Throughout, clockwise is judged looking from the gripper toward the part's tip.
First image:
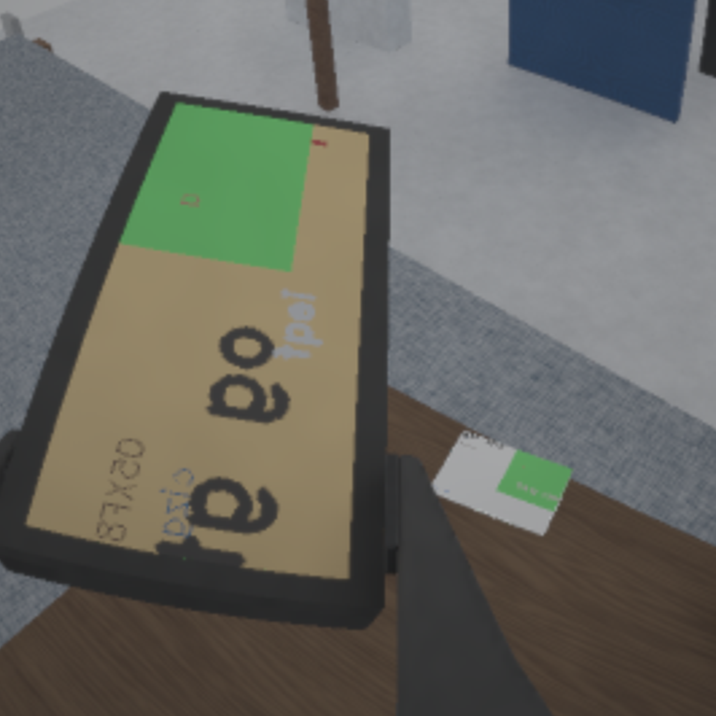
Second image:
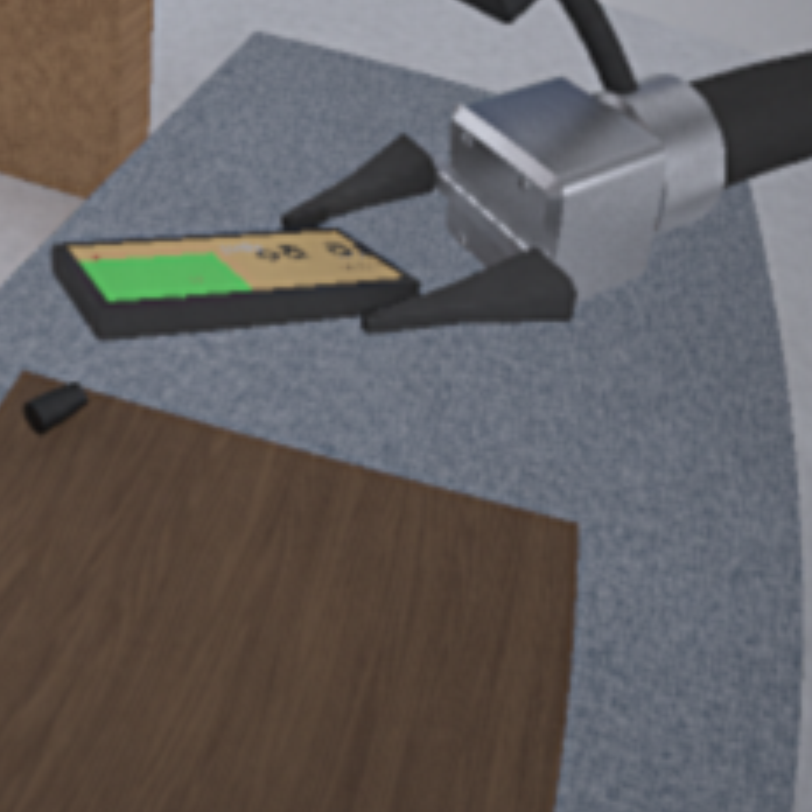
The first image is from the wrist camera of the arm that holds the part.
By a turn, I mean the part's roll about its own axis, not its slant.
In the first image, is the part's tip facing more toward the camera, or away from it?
Away
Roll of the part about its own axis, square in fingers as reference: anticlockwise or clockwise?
Clockwise
